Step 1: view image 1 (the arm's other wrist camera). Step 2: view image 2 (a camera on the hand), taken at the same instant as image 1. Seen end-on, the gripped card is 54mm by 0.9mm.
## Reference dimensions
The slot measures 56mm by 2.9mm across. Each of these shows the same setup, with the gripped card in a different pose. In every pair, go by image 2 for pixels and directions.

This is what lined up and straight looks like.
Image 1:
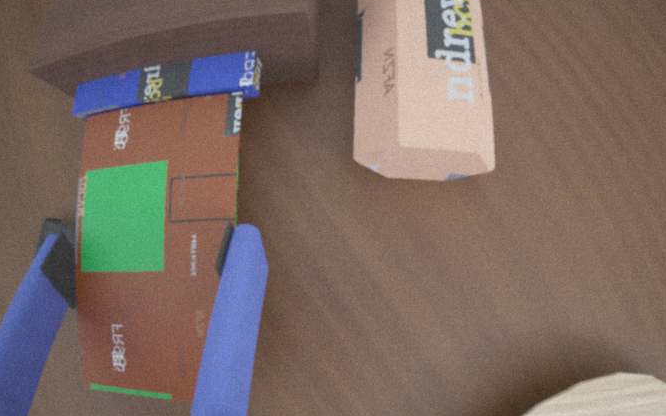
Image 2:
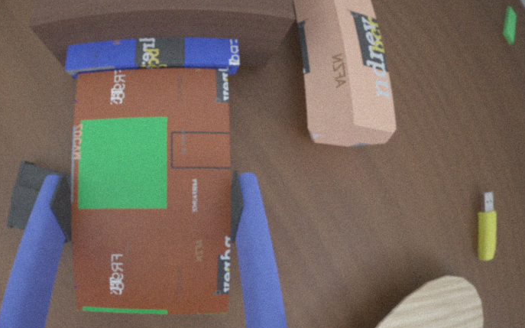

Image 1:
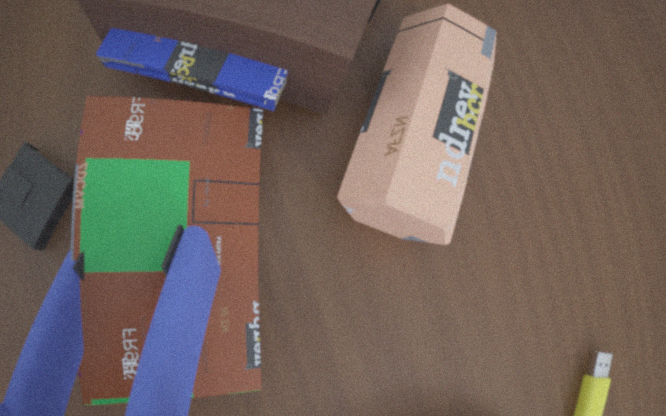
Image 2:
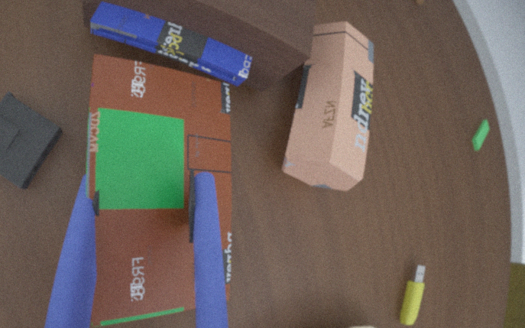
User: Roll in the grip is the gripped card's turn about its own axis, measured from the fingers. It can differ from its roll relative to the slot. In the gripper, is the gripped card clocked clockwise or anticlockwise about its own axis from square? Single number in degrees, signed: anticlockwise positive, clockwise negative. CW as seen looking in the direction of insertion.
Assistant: -30
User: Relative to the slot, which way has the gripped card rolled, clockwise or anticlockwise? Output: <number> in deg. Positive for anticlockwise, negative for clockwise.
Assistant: -17
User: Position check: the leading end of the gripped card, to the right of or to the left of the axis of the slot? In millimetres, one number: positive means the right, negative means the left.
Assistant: 2.5
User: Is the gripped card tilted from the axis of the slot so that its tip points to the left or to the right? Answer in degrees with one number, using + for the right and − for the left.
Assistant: -17
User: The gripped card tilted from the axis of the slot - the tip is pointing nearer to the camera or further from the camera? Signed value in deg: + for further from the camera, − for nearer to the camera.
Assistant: -2
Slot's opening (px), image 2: (167, 51)

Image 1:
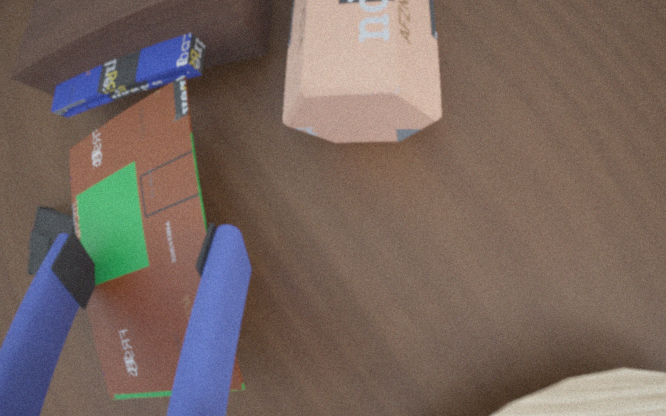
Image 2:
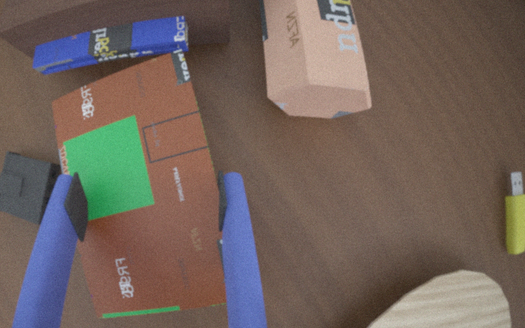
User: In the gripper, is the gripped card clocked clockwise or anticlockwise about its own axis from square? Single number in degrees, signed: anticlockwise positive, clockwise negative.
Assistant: 14
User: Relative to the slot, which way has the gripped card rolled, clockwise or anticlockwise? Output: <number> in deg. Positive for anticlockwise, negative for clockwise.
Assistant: 5
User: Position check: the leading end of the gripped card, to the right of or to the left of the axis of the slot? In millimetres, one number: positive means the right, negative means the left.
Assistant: 2.8
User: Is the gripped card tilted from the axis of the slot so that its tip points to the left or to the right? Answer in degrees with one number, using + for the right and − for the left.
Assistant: -12
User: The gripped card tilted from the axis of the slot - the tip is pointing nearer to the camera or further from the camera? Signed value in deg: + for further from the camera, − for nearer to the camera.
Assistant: 4
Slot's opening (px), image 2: (104, 56)

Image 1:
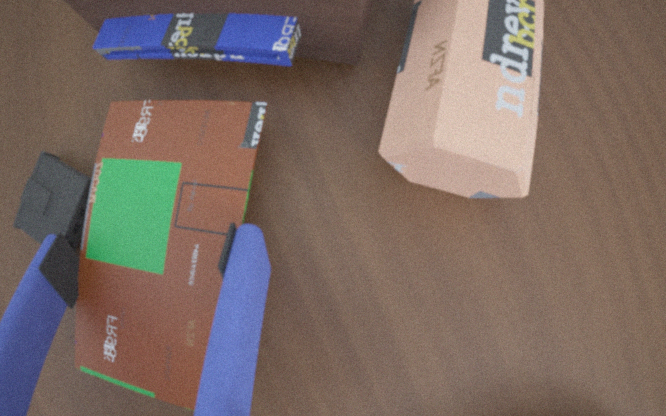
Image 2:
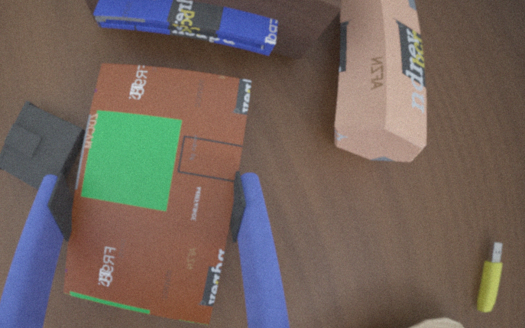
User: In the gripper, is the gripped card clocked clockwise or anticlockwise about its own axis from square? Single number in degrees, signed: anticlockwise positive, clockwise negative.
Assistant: 4
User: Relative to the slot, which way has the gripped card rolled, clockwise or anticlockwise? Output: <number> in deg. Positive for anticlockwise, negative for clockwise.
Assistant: 4
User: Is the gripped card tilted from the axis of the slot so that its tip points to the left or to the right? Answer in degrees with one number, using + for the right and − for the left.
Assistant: -2
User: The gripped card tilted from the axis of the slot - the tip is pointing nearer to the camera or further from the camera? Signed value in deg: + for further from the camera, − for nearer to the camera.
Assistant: -2
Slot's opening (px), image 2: (182, 30)

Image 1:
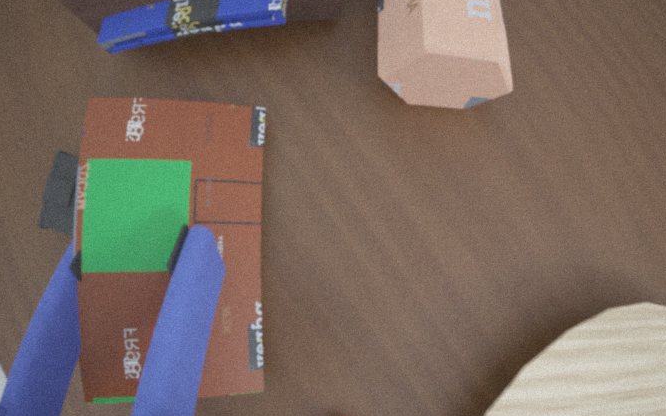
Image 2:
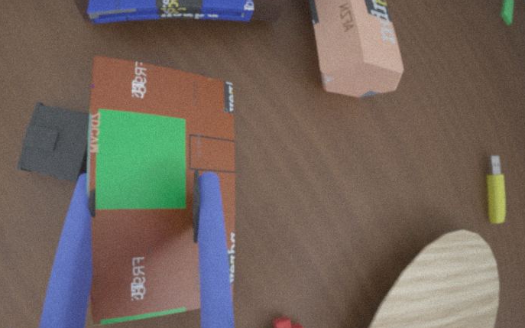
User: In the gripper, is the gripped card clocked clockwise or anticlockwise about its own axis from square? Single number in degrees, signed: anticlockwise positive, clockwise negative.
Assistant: -27
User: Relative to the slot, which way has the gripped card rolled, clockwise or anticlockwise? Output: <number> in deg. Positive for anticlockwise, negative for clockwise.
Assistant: -28
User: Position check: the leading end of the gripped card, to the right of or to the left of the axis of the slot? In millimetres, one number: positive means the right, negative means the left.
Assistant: 0.2
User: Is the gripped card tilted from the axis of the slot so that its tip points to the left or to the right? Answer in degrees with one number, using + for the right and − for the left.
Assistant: 0
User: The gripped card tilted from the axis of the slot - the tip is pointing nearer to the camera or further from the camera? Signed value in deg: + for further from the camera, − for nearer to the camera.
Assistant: 0
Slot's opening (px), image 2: (170, 12)

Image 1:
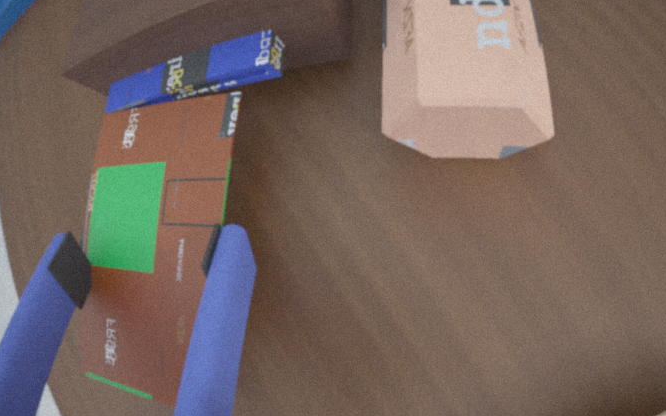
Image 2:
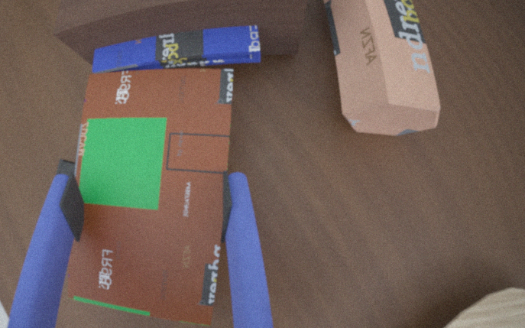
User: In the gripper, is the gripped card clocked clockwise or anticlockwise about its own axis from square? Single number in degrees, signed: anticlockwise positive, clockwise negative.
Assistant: 12
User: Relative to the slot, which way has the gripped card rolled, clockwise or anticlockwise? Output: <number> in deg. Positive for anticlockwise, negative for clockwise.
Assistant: -3
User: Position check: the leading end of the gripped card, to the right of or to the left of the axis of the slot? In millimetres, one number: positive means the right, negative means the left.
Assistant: -5.8
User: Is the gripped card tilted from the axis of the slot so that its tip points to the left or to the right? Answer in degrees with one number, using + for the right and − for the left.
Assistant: 5
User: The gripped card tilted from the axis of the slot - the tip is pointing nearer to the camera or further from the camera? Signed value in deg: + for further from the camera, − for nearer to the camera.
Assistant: -2
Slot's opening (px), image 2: (172, 63)
